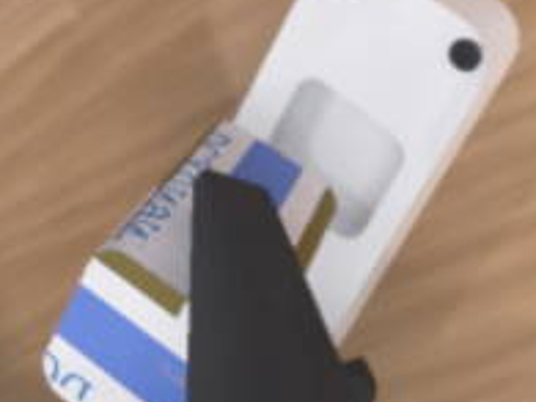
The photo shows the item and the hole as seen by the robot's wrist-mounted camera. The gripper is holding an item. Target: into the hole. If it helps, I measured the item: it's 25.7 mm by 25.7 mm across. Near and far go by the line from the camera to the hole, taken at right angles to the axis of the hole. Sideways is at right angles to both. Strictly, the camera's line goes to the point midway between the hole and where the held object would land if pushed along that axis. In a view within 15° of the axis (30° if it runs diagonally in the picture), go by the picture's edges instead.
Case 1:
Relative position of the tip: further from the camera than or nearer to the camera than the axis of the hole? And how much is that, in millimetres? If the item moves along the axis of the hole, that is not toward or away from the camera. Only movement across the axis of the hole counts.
Nearer, 3.2 mm
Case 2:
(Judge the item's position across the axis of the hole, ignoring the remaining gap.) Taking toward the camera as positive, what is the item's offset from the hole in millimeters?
3.2 mm
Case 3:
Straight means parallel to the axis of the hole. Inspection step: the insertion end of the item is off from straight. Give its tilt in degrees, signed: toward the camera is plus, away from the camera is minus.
-4°
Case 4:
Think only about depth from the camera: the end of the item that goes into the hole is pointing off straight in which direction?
Away from the camera
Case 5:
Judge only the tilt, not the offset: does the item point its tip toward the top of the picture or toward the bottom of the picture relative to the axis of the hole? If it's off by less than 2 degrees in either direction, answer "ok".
Up
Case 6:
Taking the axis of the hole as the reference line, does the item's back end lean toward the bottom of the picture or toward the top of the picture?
Down
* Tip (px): (249, 209)
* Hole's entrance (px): (329, 157)
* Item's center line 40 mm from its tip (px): (154, 353)
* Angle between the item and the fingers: 25 degrees
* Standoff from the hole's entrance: 37.6 mm
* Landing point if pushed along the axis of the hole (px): (336, 145)
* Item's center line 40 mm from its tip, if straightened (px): (107, 313)
